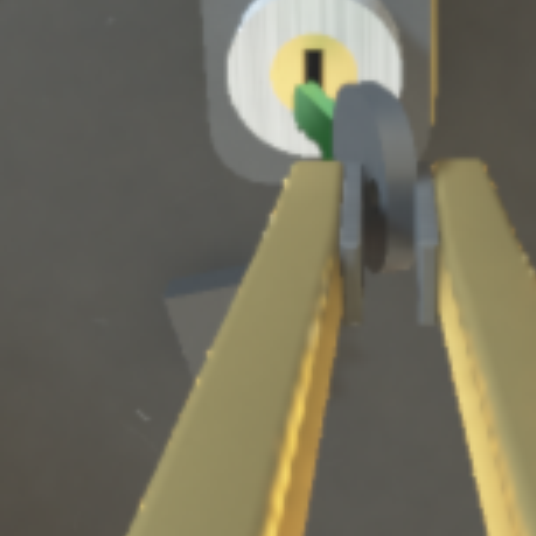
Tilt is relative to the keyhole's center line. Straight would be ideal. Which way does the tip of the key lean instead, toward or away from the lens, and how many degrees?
Away from the lens, 9°
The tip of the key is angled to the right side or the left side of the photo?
It is angled to the left side.
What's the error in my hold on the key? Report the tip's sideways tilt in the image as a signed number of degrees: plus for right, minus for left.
-17°
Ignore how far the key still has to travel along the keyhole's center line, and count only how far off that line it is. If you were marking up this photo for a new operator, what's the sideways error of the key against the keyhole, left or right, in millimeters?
Left, 1.2 mm
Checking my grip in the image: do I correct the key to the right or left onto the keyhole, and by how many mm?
Right, 1.2 mm
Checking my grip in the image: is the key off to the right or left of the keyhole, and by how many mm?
Left, 1.2 mm
